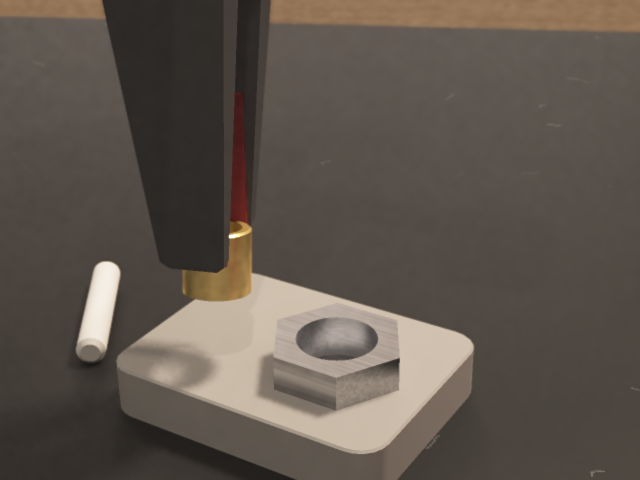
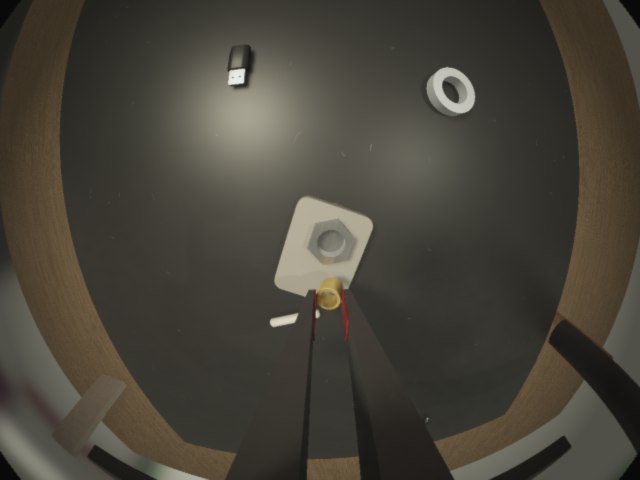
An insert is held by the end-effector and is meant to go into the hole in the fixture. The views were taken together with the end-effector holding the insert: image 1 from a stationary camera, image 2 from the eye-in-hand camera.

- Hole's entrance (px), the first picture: x=336, y=338
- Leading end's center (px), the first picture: x=217, y=290
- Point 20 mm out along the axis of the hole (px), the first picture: x=336, y=258
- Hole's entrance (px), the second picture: x=331, y=243
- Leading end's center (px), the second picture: x=332, y=288
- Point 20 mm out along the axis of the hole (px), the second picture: x=332, y=253
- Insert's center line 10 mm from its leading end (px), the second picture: x=329, y=295
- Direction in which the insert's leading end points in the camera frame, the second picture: [0.20, -0.28, 0.94]
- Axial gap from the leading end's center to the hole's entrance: 0.009 m
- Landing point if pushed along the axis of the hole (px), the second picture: x=331, y=281
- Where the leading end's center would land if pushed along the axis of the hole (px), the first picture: x=219, y=326
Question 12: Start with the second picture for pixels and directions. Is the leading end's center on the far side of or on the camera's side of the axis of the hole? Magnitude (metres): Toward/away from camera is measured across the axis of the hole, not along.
Far side, 0.027 m
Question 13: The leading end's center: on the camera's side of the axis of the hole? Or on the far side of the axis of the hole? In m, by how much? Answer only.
Far side, 0.027 m
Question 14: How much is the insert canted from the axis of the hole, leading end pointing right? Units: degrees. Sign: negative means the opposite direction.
11
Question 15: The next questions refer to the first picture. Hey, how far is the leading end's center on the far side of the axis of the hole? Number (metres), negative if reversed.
0.006
